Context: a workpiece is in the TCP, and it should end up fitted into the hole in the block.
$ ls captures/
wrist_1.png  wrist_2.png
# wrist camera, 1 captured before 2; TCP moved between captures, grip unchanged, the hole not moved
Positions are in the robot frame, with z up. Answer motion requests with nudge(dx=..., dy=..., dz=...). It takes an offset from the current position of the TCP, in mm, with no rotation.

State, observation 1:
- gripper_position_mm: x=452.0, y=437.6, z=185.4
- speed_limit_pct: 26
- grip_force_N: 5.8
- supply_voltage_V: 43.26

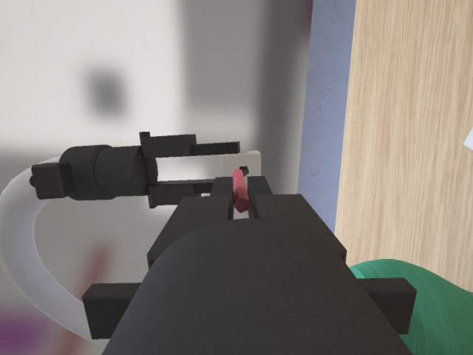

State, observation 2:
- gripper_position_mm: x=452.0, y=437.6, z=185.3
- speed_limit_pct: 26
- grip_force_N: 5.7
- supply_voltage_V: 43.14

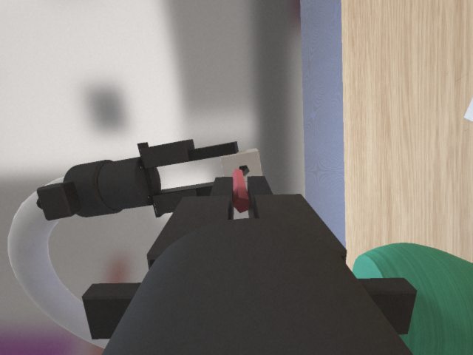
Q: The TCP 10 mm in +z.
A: nudge(dx=0.0, dy=0.0, dz=10.0)

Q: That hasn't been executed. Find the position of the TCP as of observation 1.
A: x=452.0, y=437.6, z=185.4
